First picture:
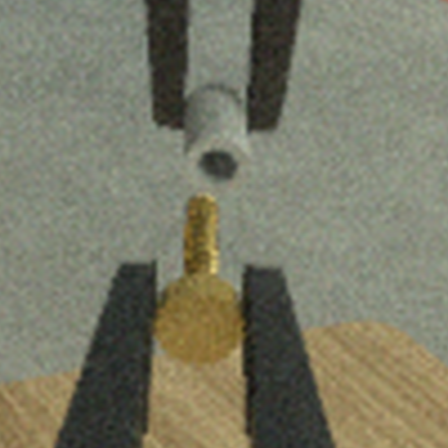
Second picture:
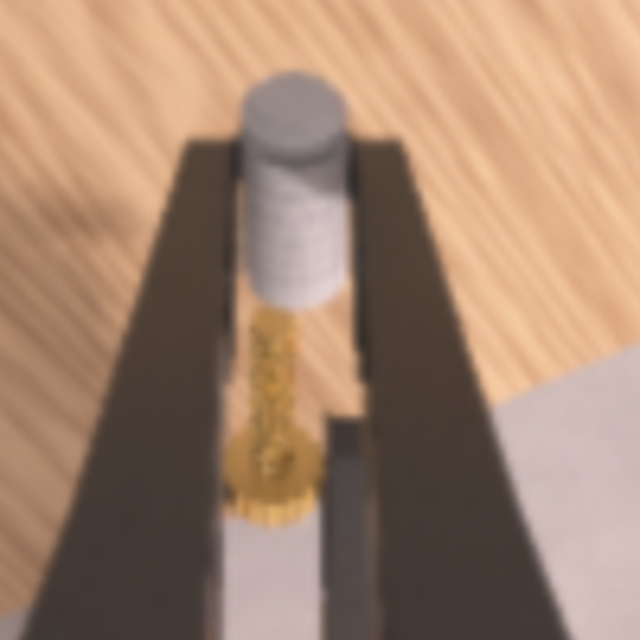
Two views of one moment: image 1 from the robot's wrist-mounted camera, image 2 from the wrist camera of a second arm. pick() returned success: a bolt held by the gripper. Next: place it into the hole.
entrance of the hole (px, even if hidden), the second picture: (295, 271)
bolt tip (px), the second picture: (273, 320)
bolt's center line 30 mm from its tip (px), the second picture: (272, 477)
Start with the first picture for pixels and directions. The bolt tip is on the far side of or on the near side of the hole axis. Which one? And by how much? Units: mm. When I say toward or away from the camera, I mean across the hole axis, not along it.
far side, 1.9 mm
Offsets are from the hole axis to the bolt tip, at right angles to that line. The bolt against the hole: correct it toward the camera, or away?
toward the camera
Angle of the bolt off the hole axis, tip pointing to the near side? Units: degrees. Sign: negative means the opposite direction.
3.6
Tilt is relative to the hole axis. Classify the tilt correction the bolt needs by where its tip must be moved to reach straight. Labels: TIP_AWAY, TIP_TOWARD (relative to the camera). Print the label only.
TIP_AWAY
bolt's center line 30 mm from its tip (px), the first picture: (199, 324)
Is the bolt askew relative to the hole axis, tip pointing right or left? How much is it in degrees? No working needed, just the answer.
right, 1.4°
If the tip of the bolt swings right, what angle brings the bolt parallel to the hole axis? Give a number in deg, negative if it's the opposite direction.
-1.4
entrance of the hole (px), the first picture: (217, 167)
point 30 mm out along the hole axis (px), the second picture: (296, 453)
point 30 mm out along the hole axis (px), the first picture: (221, 261)
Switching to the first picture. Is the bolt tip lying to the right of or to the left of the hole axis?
left
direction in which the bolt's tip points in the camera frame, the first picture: [0.03, -0.55, 0.84]
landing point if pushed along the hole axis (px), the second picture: (272, 256)
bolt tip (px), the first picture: (202, 207)
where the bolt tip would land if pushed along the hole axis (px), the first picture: (201, 178)
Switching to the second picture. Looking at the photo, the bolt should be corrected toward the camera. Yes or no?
Yes
